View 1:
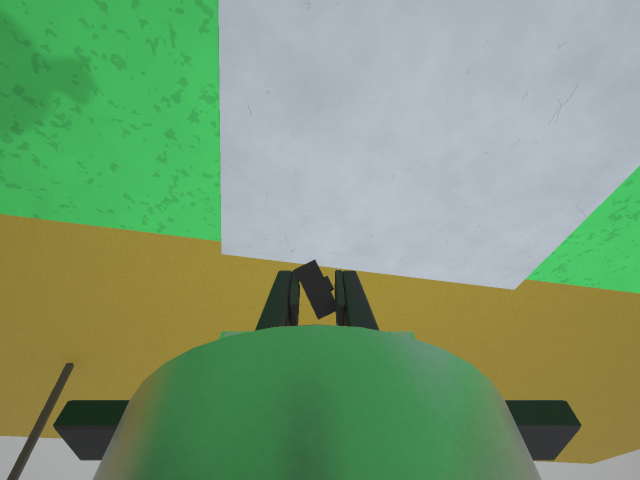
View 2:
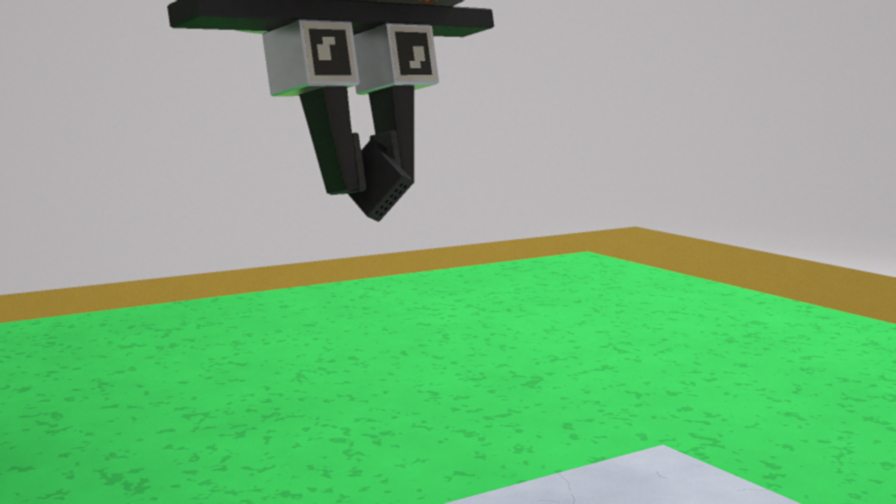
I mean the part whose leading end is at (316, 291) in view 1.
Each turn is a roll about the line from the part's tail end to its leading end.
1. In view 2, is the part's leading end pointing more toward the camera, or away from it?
toward
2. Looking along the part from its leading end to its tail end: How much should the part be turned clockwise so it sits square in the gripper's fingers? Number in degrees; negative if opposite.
-26
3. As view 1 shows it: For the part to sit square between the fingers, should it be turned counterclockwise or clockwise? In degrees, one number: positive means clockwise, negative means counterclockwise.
26
